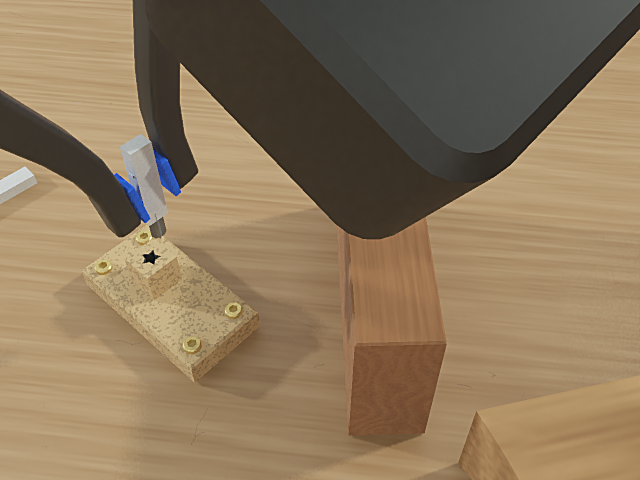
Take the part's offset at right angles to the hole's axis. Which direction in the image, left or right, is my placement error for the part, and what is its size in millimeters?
Right, 4 mm
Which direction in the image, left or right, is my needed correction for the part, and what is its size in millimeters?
Left, 4 mm
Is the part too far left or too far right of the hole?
right
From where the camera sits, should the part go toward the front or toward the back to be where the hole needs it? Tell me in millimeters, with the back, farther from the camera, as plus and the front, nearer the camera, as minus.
+9 mm
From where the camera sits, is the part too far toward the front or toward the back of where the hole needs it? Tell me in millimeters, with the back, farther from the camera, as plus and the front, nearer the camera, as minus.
-9 mm
